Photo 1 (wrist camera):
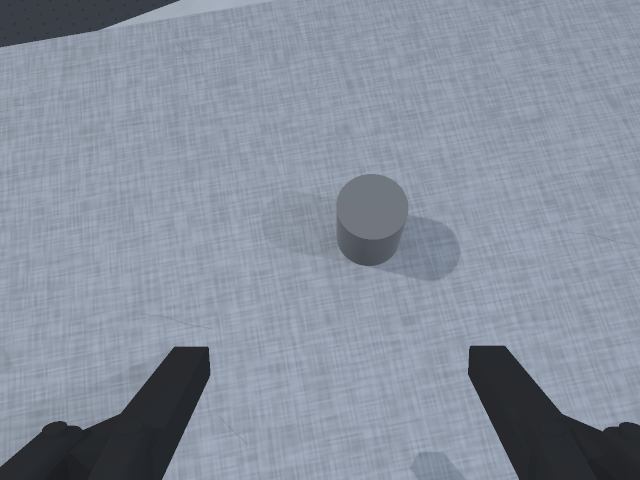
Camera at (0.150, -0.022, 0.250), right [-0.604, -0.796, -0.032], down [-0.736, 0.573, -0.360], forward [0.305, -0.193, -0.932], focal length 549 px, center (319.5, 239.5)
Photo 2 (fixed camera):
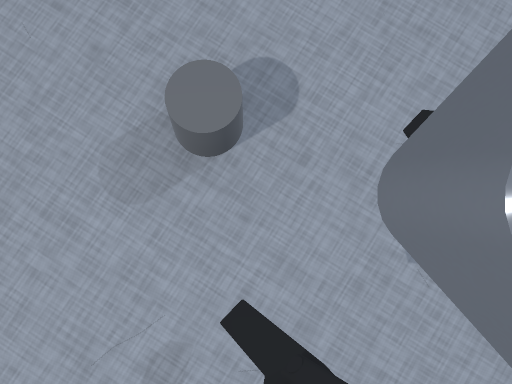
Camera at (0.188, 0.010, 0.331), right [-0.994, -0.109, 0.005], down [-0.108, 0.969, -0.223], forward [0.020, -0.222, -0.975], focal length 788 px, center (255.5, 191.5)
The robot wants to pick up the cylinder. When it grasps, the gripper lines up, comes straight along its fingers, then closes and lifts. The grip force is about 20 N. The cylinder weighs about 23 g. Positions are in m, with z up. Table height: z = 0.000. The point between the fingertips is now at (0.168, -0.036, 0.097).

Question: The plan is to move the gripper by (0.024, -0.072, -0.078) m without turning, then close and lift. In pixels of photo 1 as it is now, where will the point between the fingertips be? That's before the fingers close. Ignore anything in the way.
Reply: (431, 246)

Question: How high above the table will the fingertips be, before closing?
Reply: 0.019 m

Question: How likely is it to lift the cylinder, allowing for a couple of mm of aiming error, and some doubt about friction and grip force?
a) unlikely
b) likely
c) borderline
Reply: a
